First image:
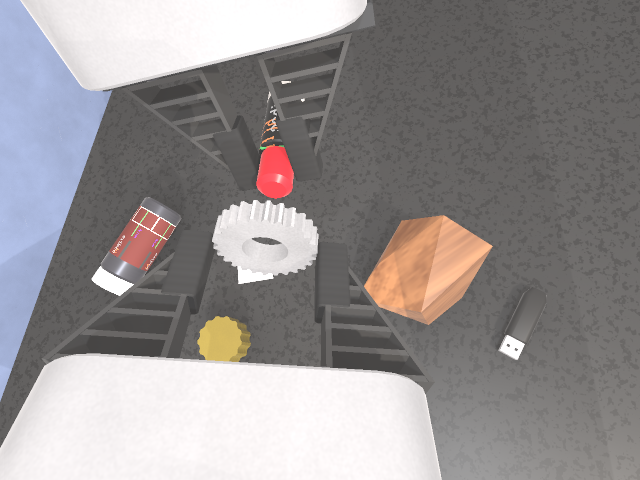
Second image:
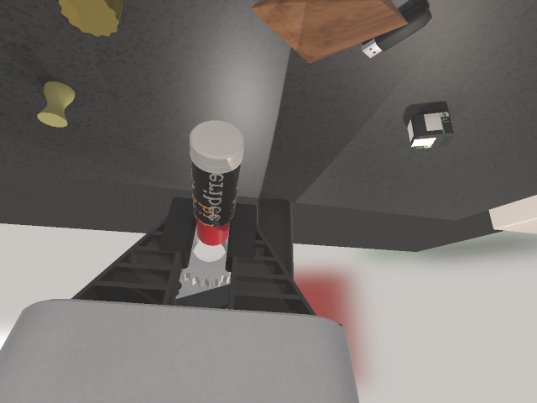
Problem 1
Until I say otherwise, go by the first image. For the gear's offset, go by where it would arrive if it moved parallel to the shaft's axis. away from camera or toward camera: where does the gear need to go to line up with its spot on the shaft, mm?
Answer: toward camera, 3 mm
